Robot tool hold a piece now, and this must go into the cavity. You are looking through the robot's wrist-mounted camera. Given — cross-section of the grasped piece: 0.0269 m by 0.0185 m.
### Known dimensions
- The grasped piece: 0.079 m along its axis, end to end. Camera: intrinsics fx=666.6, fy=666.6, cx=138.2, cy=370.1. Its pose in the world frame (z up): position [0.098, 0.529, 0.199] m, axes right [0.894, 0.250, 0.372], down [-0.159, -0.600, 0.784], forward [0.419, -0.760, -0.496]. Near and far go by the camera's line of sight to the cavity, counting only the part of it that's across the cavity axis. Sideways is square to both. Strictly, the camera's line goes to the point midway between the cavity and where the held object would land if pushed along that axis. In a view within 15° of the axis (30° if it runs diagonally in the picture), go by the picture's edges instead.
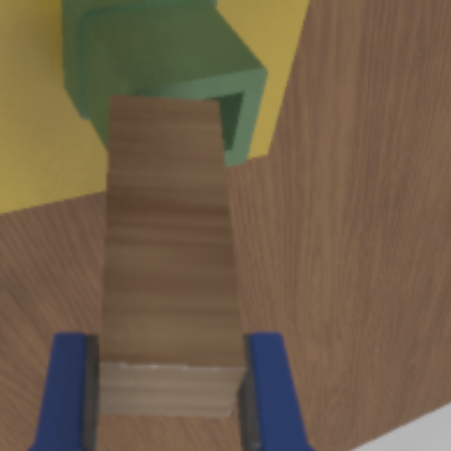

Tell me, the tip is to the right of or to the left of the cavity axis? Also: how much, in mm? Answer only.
left, 7.0 mm
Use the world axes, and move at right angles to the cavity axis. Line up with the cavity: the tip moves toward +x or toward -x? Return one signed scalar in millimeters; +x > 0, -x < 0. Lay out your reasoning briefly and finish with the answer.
Move to the right ≈ 7.0 mm, along [0.71, 0.71, 0.00]
Move further from the camera ≈ 15.8 mm, along [0.71, -0.71, 0.00]
x: 7.0 × 0.71 + 15.8 × 0.71 = 16.2 mm
=> 16.2
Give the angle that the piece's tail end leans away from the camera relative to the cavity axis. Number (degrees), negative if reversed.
-11
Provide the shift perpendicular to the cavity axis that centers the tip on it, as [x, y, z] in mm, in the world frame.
[16.2, -6.2, 0.0]
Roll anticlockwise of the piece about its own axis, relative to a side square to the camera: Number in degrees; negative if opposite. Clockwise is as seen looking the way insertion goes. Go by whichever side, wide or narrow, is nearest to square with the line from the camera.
-7
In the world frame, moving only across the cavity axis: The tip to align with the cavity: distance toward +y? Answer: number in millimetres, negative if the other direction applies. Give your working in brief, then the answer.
Move to the right ≈ 7.0 mm, along [0.71, 0.71, 0.00]
Move further from the camera ≈ 15.8 mm, along [0.71, -0.71, 0.00]
y: 7.0 × 0.71 + 15.8 × -0.71 = -6.2 mm
=> -6.2
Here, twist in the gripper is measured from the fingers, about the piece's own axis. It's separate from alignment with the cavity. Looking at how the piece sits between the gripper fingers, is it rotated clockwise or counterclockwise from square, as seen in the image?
Clockwise
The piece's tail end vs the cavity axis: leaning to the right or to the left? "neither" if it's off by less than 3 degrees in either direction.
left
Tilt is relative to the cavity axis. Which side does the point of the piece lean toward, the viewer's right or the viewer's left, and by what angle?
The viewer's right, 19°
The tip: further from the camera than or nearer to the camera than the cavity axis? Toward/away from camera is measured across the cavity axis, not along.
nearer
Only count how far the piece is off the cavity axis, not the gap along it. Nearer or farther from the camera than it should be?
nearer
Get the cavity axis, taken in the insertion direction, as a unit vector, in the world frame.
[0.00, 0.00, -1.00]
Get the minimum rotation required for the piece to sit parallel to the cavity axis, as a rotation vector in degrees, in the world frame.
[-6, 21, 0]
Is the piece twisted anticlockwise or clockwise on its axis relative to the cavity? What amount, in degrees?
0 degrees
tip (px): (160, 128)
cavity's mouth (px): (194, 130)
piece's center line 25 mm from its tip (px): (162, 197)
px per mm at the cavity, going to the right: 3.7
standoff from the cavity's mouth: 8.0 mm
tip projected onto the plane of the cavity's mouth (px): (149, 110)
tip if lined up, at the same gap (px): (206, 148)
